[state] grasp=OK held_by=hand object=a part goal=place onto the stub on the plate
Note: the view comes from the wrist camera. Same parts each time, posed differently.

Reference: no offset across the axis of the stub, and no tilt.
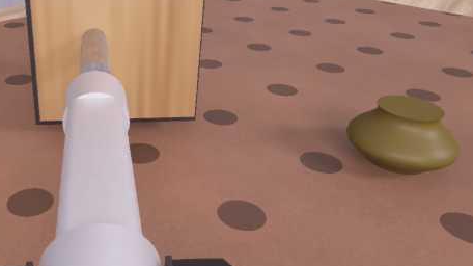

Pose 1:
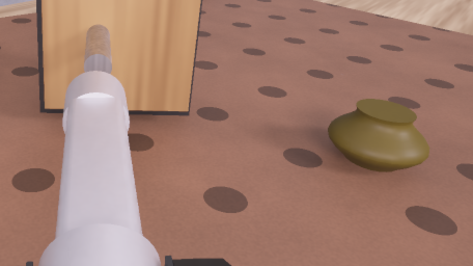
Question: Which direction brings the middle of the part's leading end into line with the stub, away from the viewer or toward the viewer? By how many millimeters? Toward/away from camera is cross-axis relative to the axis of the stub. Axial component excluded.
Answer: 1.7 mm away

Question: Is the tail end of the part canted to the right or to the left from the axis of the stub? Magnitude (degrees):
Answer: 1° right

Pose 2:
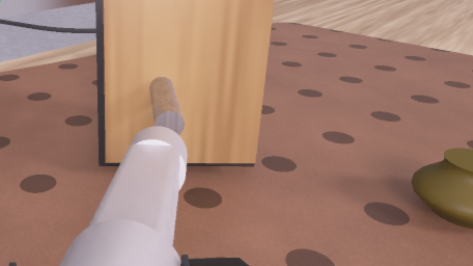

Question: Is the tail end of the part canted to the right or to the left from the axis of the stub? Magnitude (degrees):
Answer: 7° left

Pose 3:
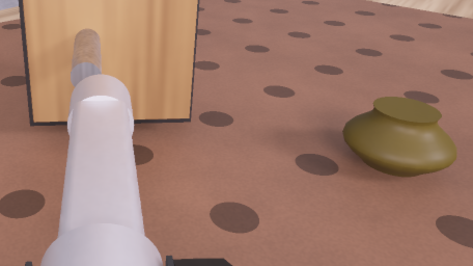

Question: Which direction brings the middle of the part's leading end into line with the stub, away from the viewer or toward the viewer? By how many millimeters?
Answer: 1.0 mm toward

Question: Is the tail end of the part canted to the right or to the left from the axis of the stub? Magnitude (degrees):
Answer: 1° left

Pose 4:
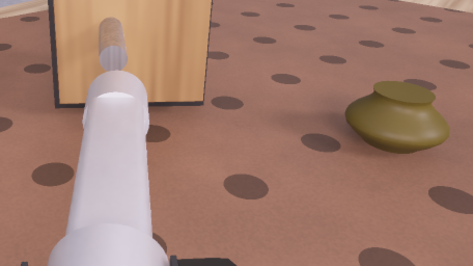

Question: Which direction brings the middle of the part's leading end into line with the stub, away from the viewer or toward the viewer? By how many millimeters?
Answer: 0.2 mm away

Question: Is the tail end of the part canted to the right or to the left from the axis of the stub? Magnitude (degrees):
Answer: 3° left
